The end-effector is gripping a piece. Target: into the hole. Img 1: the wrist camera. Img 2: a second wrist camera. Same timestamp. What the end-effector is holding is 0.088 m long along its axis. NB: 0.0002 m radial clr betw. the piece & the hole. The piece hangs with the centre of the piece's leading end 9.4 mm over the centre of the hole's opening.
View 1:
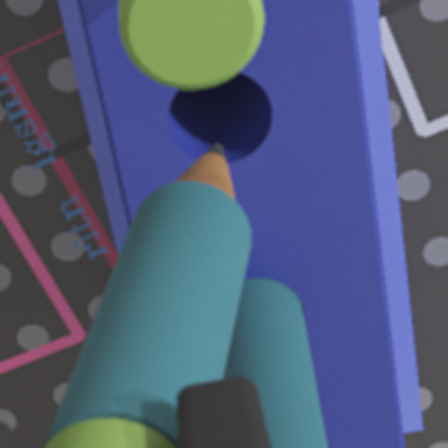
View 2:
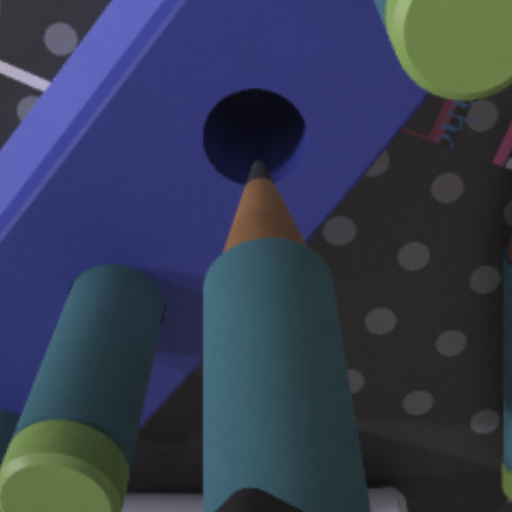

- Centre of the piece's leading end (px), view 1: (217, 148)
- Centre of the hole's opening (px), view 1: (220, 117)
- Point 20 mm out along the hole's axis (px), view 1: (228, 184)
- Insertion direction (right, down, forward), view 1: [0.01, -0.55, 0.83]
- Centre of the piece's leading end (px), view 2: (258, 165)
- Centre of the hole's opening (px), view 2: (254, 138)
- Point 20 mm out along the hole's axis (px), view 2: (252, 189)
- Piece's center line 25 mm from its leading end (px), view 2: (267, 273)
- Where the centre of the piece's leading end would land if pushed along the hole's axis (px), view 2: (259, 142)
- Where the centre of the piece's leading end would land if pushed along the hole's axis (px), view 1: (214, 118)

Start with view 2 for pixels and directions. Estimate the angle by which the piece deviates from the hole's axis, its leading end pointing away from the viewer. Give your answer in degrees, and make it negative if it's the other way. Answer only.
-10

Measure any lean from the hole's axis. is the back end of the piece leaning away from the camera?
yes

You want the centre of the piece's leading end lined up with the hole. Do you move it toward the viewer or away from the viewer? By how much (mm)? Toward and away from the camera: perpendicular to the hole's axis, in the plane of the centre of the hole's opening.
0.6 mm toward

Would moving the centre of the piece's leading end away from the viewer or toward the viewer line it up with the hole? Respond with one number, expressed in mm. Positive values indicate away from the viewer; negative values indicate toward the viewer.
-0.6

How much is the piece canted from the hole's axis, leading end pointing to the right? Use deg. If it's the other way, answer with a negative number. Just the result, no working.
-4

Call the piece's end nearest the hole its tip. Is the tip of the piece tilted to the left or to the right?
The tip is tilted to the left.

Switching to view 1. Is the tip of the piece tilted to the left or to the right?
The tip is tilted to the right.
